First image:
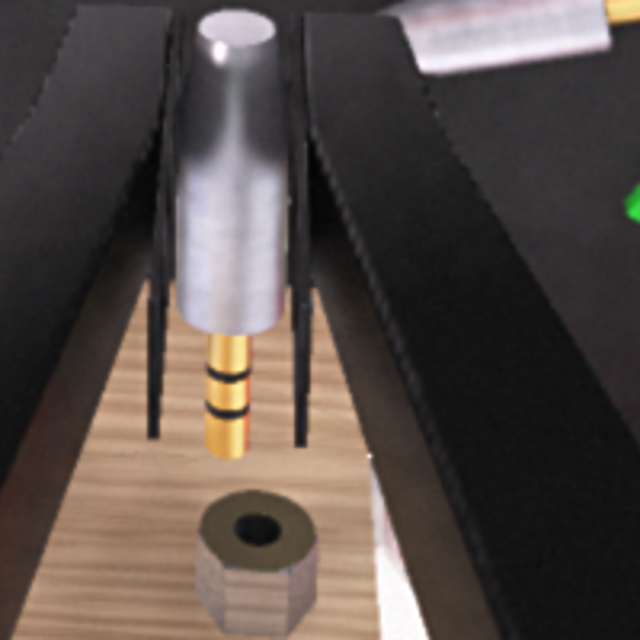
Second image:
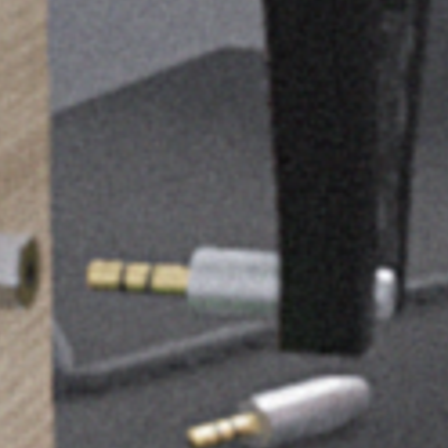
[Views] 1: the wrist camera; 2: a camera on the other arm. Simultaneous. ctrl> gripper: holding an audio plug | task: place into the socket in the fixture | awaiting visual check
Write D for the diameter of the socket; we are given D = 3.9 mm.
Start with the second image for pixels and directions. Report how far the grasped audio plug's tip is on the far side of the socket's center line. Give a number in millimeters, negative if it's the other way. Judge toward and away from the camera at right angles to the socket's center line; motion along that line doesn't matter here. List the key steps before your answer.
The second image: tip at [90, 276], socket at [29, 273]
The first image: tip at [226, 449], socket at [257, 530]
Let g be the gap along the axis, d the offset away from the second image's camera, and s the offset downward in the second image
s ≈ -0.2 mm
In the second image it looks 7.8 mm out along the axis: 0.95 g + 0.32 d = 7.8
In the first image it looks -2.7 mm across the axis (right is positive): -0.96 d + 0.27 s = -2.7
Solving: g = 7.3 mm, d = 2.8 mm
Answer: 2.8

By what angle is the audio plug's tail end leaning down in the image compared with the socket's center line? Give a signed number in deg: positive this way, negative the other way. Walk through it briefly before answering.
Tip at [90, 276]
30 mm back along its center line: [324, 292]
If it were straight, that would be at [324, 292]
The difference has a component of 0.0 px down in the image
At about 8.24 px/mm, that's 0.0 / 8.24 = 0.0 mm
Its tail end leans asin(0.0 / 30) = 0° that way
Answer: 0
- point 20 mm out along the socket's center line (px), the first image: [264, 322]
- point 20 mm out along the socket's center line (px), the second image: [181, 284]
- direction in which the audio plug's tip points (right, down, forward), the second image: [-0.90, -0.11, 0.42]
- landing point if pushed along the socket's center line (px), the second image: [36, 272]
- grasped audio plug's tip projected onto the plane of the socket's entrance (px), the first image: [224, 523]
